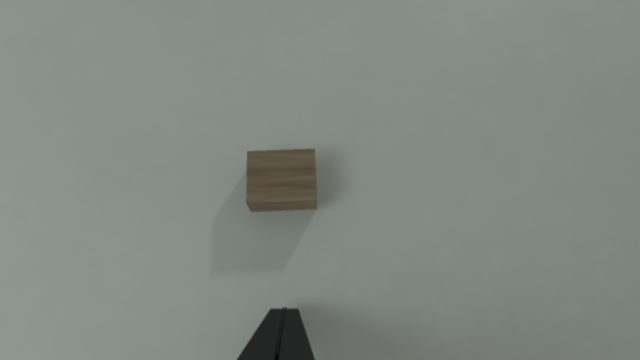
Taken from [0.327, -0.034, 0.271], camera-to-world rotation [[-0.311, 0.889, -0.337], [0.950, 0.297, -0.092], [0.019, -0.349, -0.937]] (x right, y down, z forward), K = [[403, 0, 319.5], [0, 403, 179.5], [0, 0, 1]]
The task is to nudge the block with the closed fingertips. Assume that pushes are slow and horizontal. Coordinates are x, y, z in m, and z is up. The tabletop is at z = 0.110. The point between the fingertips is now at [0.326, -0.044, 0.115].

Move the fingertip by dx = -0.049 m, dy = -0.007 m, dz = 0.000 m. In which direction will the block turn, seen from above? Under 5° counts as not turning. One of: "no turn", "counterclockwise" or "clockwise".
counterclockwise

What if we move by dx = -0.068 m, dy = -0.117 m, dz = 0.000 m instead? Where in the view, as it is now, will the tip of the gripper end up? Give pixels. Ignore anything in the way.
[89, 81]
